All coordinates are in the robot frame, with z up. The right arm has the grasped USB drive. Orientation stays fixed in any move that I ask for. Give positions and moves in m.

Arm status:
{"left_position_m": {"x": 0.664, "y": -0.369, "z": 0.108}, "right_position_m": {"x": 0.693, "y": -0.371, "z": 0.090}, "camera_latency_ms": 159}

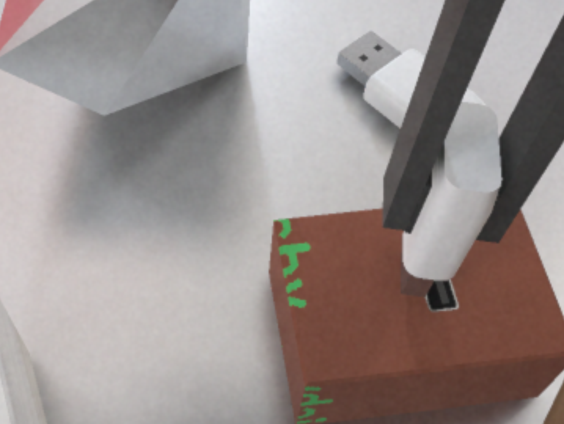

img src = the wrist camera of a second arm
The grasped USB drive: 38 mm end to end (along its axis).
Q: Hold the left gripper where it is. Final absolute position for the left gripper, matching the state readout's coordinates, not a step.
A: {"x": 0.664, "y": -0.369, "z": 0.108}
